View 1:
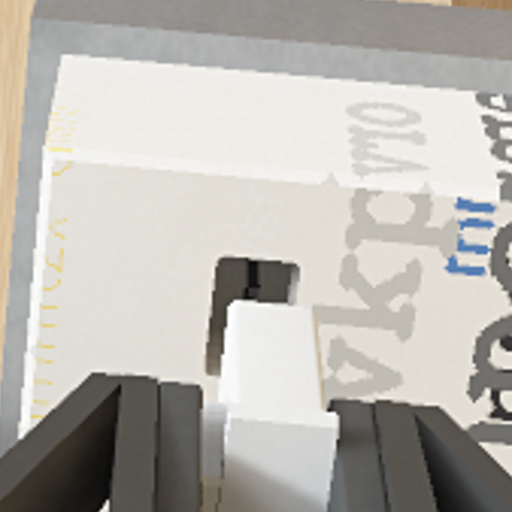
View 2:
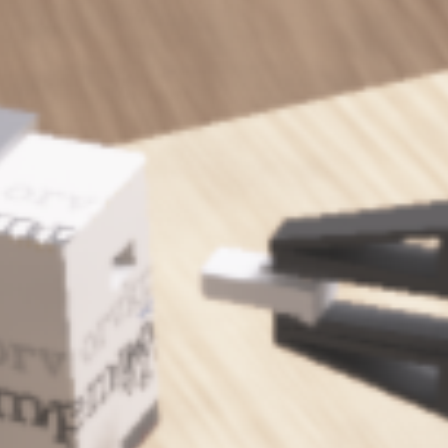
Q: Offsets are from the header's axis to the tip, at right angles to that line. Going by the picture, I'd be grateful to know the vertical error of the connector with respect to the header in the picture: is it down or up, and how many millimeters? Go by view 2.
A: Up, 1.2 mm
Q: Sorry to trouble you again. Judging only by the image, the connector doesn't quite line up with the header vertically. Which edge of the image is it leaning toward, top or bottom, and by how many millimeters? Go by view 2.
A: Top, 1.2 mm
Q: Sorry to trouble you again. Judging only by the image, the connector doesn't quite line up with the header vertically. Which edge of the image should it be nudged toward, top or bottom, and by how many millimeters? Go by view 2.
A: Bottom, 1.2 mm
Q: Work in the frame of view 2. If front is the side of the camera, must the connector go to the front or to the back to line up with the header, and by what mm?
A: To the front, 2.5 mm.
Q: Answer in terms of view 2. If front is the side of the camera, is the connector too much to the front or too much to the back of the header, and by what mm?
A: Too much to the back, 2.5 mm.
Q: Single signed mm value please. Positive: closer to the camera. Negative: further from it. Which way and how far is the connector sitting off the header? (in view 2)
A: -2.5
